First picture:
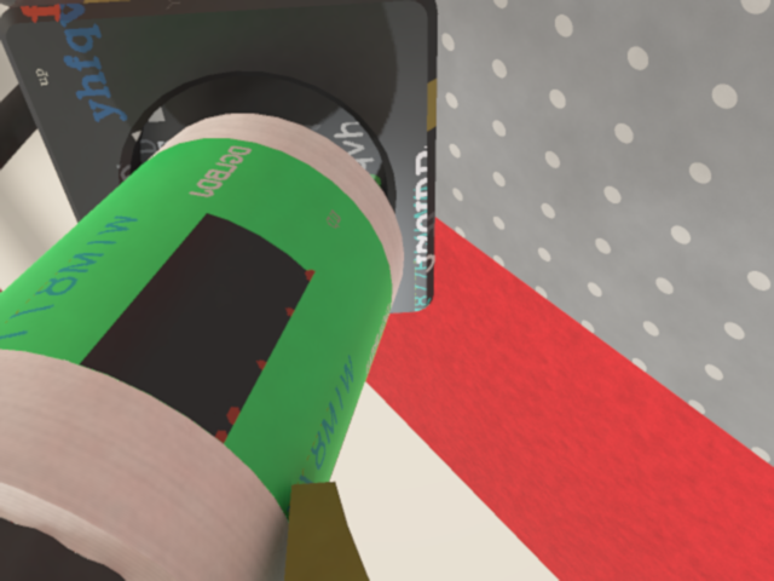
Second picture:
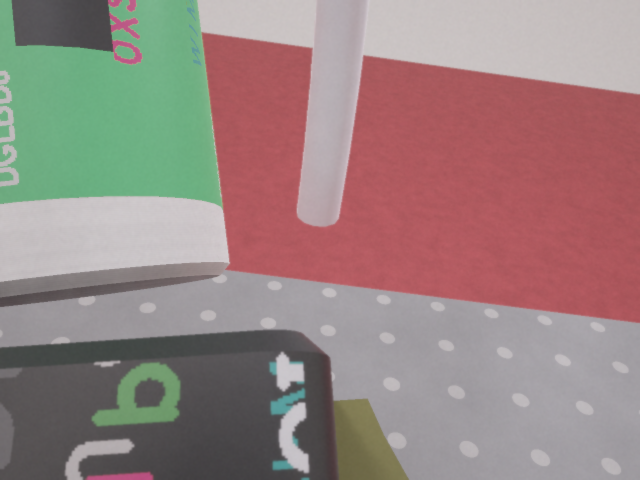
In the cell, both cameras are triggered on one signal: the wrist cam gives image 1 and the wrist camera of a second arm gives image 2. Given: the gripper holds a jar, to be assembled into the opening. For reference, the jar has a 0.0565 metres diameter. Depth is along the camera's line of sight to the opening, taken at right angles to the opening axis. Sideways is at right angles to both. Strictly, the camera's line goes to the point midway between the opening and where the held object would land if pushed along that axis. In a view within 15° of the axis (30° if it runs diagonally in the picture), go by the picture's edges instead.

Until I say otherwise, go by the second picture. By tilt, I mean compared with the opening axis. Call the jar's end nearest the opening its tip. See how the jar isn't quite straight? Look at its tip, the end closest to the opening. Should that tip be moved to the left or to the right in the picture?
Left

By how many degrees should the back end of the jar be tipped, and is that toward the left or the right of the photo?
10°, toward the right.

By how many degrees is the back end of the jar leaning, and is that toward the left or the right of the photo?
10°, toward the left.

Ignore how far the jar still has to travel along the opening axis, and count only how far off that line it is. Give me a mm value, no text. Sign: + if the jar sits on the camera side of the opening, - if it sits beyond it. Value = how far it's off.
-7

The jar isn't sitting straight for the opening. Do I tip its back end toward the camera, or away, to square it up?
Away

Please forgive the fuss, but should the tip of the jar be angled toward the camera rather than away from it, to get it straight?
Yes

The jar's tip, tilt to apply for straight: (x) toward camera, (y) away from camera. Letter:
x

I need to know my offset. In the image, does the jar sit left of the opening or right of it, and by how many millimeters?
Left of it, 1 mm

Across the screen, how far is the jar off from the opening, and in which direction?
1 mm to the left

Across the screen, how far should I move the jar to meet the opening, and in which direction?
1 mm to the right
